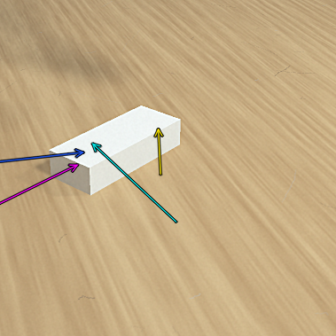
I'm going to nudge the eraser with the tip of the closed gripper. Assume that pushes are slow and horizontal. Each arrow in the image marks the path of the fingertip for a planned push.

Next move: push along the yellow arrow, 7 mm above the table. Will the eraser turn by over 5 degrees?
Yes

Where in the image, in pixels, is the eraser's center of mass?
(117, 147)

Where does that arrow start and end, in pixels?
From (160, 174) to (158, 129)
